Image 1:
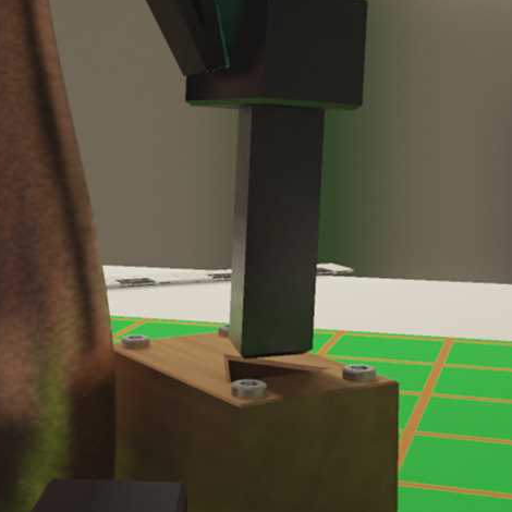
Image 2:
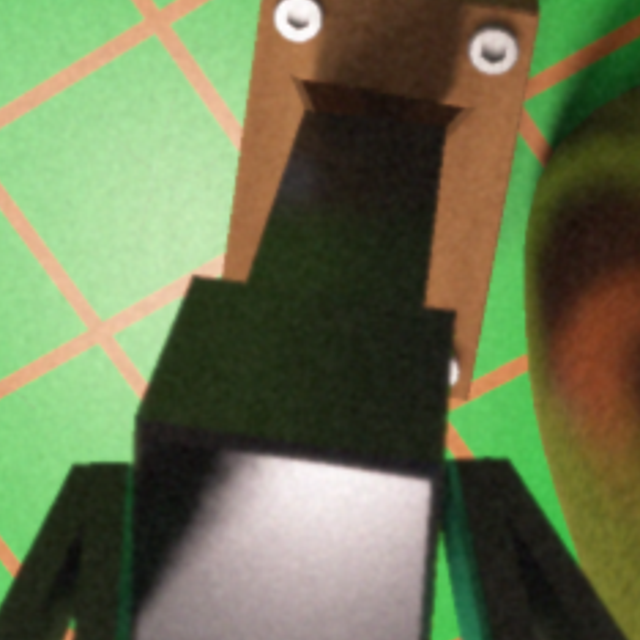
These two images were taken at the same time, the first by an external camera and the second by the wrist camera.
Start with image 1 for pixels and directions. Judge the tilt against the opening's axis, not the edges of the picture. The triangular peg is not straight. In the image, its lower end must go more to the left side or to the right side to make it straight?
right
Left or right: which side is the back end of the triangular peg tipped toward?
Right
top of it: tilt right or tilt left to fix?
left
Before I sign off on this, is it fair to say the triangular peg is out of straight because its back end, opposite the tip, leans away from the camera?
Yes
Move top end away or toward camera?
toward
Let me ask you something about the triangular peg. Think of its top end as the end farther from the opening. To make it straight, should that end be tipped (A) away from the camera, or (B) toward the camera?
B
